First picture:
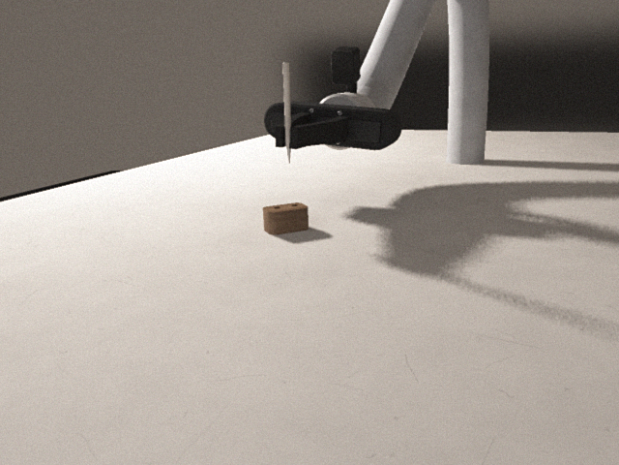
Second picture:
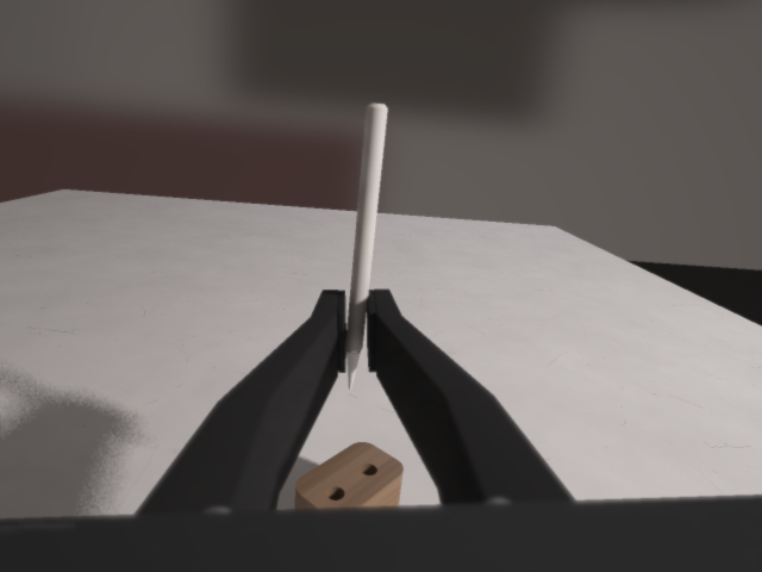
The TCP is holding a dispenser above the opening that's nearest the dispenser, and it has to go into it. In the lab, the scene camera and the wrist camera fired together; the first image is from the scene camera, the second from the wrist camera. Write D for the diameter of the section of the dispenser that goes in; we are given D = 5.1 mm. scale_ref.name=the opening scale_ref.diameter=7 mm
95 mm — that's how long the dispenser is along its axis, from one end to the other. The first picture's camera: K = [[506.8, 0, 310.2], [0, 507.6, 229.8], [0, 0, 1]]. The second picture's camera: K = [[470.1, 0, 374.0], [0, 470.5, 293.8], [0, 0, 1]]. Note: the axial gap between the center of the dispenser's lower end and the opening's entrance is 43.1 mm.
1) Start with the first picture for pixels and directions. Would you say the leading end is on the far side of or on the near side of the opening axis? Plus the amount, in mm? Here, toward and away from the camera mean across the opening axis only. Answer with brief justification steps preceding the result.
The first picture: leading end at x=289, y=163, opening at x=294, y=205
The second picture: leading end at x=350, y=388, opening at x=335, y=493
Let g be the gap along the axis, d the offset away from the first picture's camera, and s the offset to the right in the first picture
s ≈ -4.0 mm
In the first picture it looks 41.2 mm out along the axis: 0.97 g + 0.24 d = 41.2
In the second picture it looks 34.5 mm out along the axis: 0.74 g - 0.61 d - 0.29 s = 34.5
Solving: g = 43.1 mm, d = -2.4 mm
Answer: Near side, 2.4 mm
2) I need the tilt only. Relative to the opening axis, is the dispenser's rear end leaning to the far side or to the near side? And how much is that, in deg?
Far side, 3 degrees
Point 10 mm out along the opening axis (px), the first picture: x=294, y=195
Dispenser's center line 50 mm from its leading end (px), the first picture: x=287, y=111
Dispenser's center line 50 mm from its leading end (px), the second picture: x=362, y=254
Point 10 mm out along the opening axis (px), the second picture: x=336, y=471
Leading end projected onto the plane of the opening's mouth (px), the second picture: x=342, y=486
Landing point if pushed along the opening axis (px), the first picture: x=290, y=206
